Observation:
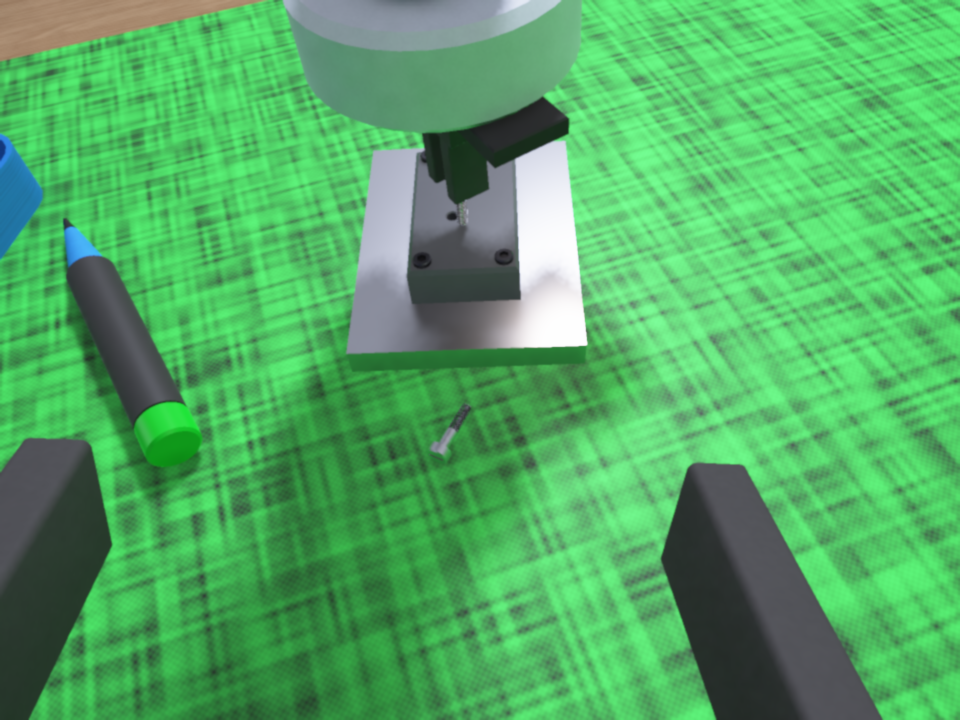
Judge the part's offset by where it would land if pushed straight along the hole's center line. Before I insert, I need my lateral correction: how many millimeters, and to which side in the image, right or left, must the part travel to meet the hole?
4 mm, left

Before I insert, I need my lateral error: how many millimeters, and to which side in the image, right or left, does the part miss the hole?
4 mm, right

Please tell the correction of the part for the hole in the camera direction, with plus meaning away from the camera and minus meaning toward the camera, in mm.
+6 mm

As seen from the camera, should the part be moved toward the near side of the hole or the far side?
far

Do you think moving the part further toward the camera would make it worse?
Yes
